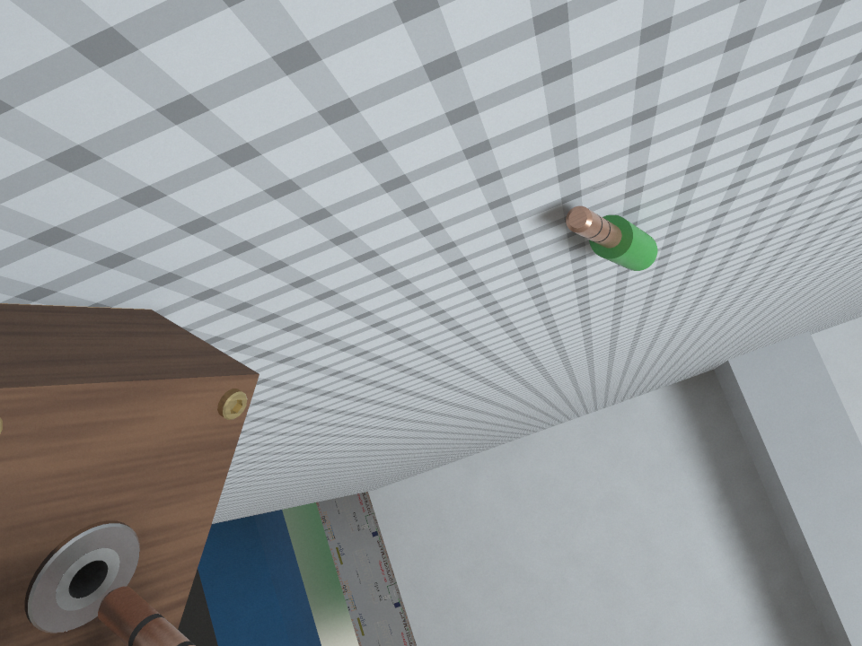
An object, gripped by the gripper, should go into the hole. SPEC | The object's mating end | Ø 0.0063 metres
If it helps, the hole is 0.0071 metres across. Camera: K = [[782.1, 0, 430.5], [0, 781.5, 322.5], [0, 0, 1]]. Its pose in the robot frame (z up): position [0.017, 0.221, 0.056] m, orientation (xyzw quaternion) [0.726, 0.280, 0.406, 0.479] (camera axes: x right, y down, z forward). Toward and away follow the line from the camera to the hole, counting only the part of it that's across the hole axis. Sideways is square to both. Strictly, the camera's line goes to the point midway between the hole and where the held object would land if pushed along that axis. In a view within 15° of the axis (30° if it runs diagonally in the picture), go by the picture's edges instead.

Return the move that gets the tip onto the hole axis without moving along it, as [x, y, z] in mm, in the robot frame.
[0.1, -0.1, 0.1]
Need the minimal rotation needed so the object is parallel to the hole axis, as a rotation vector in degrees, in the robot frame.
[0, 0, 0]
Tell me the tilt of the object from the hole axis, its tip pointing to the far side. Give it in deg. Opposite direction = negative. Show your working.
Tip at [112, 600]
10 mm back along its center line: [150, 635]
If it were straight, that would be at [150, 635]
The difference has a component of 0.0 px to the near side
At about 3.46 px/mm, that's 0.0 / 3.46 = 0.0 mm
Its tail end leans asin(0.0 / 10) = 0° that way
Final answer: 0
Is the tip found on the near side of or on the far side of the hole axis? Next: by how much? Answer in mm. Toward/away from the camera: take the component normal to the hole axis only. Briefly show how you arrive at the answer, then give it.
Tip at [112, 600], hole at [88, 579]
Gap along the axis ≈ 6.6 mm
Pushed straight in, it lands at [88, 578]
Its miss has a component of 0.4 px to the near side
Scale that way ≈ 3.72 px/mm
Offset = 0.4 / 3.72 = 0.1 mm
Final answer: near side, 0.1 mm
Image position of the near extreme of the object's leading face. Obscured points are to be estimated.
[106, 595]
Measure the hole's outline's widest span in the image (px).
48 px
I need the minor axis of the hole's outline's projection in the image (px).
26 px
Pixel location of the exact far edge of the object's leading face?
[118, 606]
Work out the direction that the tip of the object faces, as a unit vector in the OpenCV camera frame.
[-0.79, -0.38, 0.48]
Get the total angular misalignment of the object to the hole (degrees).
0 deg
